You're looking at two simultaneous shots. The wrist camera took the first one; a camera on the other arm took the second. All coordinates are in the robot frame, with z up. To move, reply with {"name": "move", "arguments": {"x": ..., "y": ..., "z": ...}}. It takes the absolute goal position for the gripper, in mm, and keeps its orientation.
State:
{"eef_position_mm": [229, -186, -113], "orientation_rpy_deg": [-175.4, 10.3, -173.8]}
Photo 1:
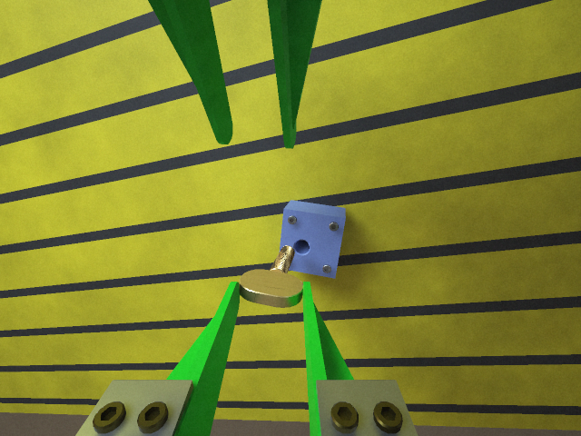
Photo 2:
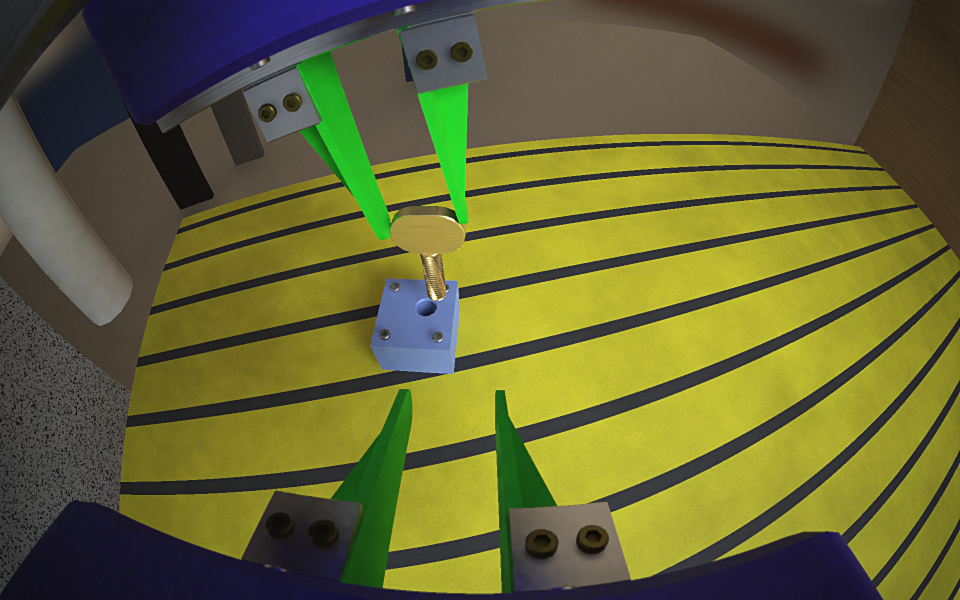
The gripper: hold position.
{"name": "move", "arguments": {"x": 229, "y": -186, "z": -113}}
